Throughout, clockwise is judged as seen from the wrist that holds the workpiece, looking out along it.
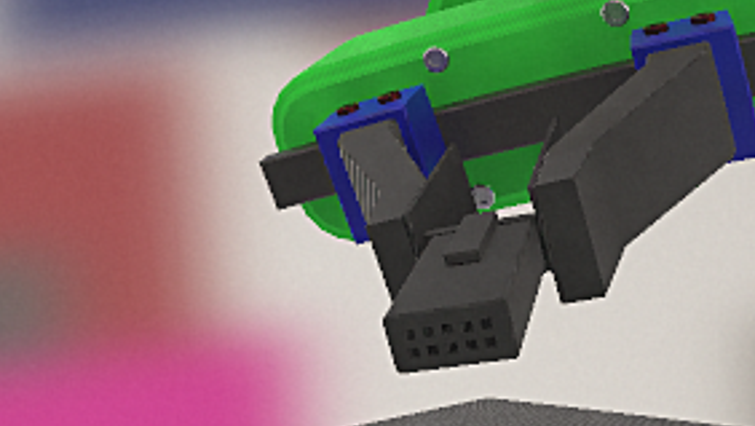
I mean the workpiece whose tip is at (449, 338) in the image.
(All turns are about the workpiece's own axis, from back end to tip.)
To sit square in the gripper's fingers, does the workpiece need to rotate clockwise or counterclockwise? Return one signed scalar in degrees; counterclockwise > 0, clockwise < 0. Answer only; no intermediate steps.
-3
